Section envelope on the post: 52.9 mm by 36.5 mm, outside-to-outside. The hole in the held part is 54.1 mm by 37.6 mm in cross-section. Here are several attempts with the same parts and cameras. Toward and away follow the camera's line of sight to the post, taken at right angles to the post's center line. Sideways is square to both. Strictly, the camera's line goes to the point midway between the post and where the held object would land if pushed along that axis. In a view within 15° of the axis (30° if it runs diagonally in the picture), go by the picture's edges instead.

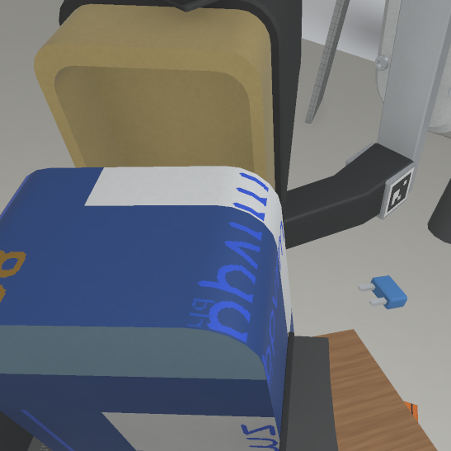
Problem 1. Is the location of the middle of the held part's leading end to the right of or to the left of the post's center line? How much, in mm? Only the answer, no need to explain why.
7.4 mm right

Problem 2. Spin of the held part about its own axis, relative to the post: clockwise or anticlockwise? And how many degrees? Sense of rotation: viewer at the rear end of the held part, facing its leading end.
4° anticlockwise

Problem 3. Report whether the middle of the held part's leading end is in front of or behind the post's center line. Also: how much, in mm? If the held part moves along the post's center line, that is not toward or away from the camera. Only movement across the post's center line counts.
9.1 mm behind

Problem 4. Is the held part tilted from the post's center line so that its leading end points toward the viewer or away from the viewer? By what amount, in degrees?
0°

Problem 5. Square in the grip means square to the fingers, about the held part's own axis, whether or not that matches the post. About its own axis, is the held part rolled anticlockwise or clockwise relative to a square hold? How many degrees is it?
4° anticlockwise
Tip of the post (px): (174, 188)

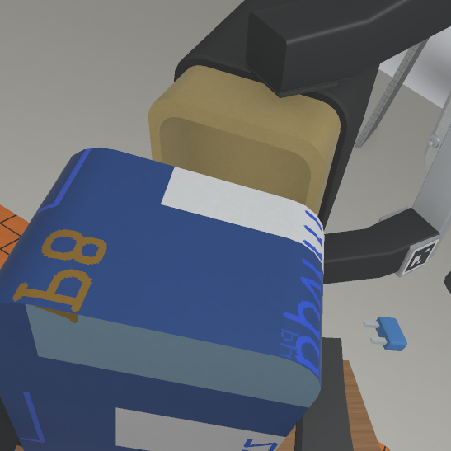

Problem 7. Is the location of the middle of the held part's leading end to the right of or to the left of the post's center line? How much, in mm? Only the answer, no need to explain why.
1.1 mm left

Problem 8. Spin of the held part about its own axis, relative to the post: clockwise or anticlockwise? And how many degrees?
8° clockwise

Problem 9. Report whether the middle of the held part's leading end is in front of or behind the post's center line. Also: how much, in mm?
2.6 mm in front

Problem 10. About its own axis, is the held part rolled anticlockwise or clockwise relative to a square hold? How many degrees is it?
17° clockwise
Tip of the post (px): (230, 223)

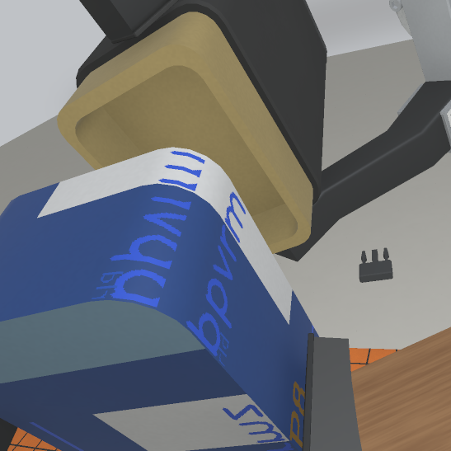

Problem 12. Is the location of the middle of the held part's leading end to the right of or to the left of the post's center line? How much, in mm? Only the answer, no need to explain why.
4.4 mm right

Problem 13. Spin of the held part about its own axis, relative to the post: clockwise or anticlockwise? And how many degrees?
7° clockwise

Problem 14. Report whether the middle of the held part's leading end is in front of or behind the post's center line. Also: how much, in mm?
2.5 mm behind

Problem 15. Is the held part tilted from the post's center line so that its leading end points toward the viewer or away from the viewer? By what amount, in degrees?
0°

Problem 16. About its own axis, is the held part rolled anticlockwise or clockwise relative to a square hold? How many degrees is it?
21° anticlockwise
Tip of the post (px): (195, 184)

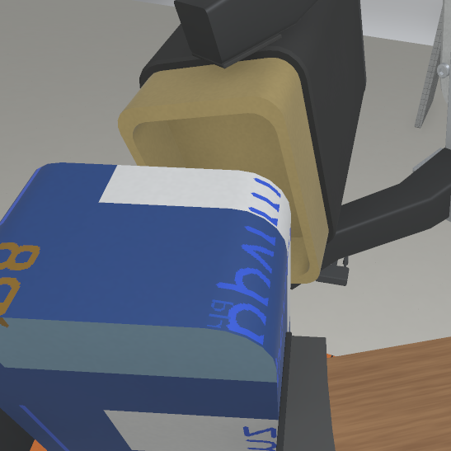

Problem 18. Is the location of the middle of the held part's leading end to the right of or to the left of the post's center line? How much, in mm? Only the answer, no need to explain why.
1.8 mm left

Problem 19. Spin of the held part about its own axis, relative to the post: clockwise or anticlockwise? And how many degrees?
12° clockwise

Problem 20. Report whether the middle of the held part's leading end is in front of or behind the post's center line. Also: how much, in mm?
2.7 mm in front

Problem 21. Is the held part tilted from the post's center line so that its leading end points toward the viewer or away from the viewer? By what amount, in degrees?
4° away

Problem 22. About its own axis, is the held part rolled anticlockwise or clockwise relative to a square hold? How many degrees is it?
0°
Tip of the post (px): (230, 209)

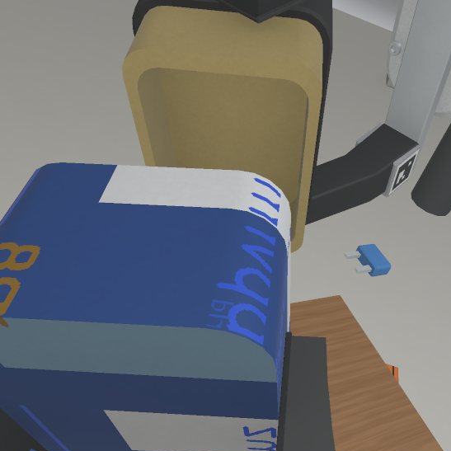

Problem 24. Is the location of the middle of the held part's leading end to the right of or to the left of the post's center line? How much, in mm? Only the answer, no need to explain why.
4.1 mm left

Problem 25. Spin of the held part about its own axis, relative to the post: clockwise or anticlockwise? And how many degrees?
4° anticlockwise

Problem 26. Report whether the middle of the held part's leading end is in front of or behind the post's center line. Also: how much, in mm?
5.2 mm behind

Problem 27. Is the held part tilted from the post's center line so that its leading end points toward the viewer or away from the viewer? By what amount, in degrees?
5° away

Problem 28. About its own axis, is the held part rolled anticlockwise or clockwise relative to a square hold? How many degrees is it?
0°
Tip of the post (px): (228, 174)

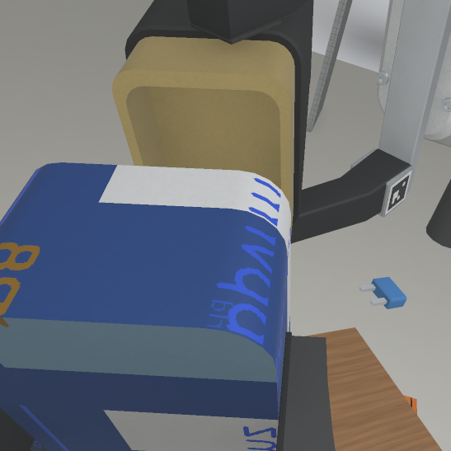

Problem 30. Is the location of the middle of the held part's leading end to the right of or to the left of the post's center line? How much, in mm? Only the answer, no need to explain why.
0.0 mm

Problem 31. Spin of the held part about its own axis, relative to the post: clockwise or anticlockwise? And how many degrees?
0°

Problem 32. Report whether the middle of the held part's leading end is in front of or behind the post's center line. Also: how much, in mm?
0.0 mm

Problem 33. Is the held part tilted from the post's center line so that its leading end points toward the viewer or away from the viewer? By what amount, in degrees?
0°

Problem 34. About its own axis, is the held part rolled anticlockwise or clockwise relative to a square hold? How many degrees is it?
0°
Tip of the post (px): (214, 183)

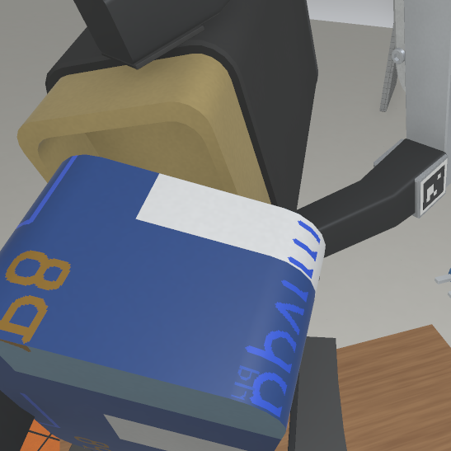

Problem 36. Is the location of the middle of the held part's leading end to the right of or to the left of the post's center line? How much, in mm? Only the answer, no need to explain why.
9.4 mm right

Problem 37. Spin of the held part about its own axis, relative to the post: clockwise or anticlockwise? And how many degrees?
23° clockwise

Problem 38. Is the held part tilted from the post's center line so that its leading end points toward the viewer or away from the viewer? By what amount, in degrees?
6° toward

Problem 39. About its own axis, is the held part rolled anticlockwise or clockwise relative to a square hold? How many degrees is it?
10° clockwise
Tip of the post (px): (165, 229)
